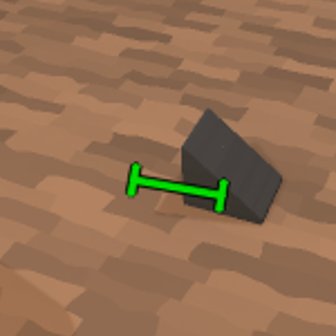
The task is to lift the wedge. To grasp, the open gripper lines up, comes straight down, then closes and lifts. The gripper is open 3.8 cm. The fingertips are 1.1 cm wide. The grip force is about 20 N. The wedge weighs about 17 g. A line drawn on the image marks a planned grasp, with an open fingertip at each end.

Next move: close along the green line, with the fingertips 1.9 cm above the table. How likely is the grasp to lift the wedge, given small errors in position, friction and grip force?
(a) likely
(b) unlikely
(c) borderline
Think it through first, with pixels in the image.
Open fingertips: (133, 179) and (221, 195)
Way in: clear.
Between the pads: nothing. They close 0.3 cm to the side of it.
Answer: b
